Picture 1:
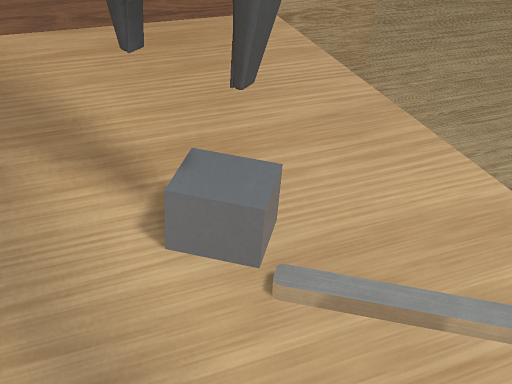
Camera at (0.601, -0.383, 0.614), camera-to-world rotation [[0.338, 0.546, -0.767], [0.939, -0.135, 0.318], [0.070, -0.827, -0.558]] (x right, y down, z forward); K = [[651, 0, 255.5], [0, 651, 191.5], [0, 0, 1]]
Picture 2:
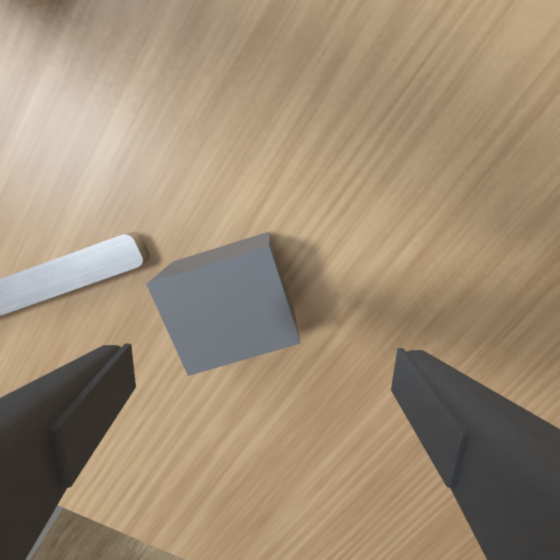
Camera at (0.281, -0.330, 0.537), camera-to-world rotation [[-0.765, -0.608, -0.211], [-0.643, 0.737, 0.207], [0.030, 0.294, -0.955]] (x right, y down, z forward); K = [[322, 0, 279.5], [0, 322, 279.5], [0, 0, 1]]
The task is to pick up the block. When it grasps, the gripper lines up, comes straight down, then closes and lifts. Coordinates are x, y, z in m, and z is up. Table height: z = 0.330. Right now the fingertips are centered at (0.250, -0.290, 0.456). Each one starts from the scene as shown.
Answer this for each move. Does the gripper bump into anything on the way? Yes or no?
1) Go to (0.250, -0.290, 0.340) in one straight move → Yes
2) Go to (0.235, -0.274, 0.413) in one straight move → No
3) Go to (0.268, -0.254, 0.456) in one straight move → No
